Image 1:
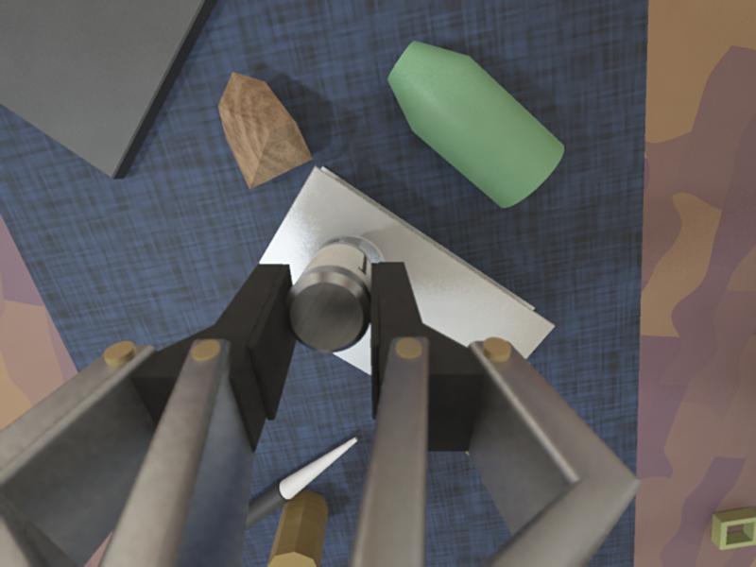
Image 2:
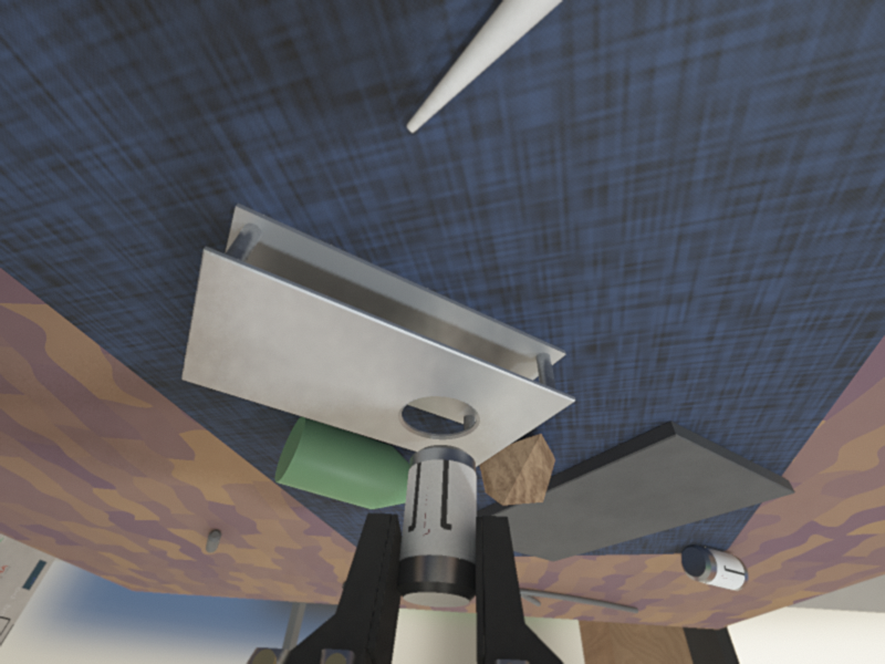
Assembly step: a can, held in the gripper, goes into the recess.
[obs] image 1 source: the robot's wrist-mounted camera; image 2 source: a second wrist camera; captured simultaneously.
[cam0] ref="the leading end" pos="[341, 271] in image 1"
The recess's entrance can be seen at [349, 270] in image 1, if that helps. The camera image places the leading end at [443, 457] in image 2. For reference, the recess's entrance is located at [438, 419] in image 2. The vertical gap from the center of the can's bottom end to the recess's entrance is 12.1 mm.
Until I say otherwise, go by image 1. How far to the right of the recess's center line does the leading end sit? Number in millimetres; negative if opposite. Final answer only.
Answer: -2.7
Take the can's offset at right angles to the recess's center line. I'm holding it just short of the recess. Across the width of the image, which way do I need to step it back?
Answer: To the right.
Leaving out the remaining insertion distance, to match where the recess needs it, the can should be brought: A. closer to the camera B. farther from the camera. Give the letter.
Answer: B
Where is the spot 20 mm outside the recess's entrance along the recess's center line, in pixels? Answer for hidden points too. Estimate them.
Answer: [345, 287]
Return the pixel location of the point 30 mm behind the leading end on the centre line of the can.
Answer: [331, 302]
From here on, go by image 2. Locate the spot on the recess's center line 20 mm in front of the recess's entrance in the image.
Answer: [435, 476]
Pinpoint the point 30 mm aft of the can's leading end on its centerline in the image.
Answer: [438, 558]
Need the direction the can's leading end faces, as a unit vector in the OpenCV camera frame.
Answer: [0.05, -0.72, 0.69]
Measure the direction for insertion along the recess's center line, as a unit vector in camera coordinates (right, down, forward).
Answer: [0.05, -0.72, 0.69]
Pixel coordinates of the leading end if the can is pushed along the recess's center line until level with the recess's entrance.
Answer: [444, 424]
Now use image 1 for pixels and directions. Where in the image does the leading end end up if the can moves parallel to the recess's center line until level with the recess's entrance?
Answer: [344, 262]
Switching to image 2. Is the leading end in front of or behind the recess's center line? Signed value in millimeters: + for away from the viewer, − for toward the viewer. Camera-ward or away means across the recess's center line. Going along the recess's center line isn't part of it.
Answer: +3.2
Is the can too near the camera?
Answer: No
